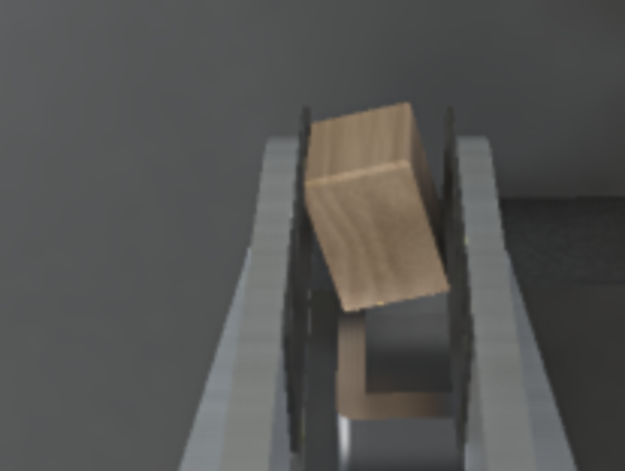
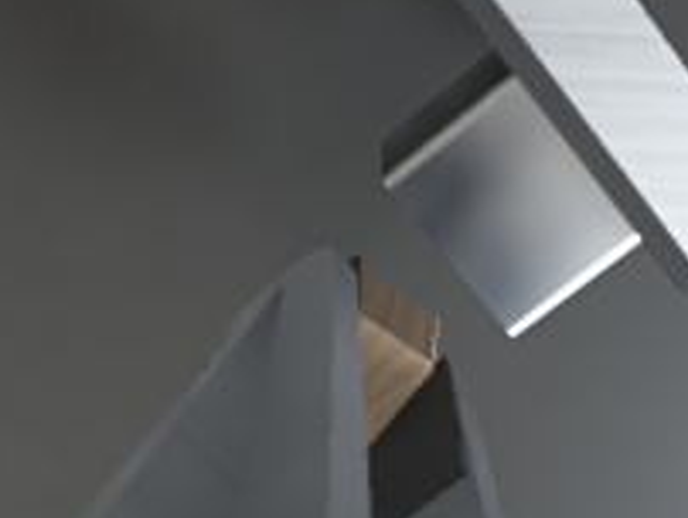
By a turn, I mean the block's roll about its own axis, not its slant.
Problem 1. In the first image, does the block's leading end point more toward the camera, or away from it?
Away
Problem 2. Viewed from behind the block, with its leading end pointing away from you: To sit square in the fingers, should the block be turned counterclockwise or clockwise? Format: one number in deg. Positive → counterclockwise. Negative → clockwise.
1.2
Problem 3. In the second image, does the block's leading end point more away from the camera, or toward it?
Toward
